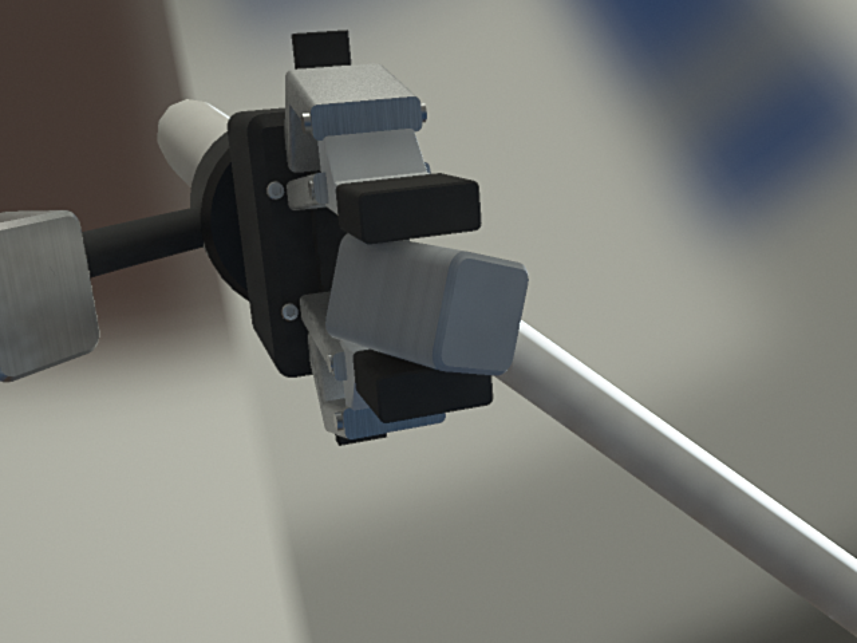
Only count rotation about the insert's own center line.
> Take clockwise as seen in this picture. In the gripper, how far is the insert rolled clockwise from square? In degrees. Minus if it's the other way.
19

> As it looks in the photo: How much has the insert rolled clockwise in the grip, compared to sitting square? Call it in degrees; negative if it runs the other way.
19

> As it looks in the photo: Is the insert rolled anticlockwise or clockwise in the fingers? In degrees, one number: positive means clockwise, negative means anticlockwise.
19
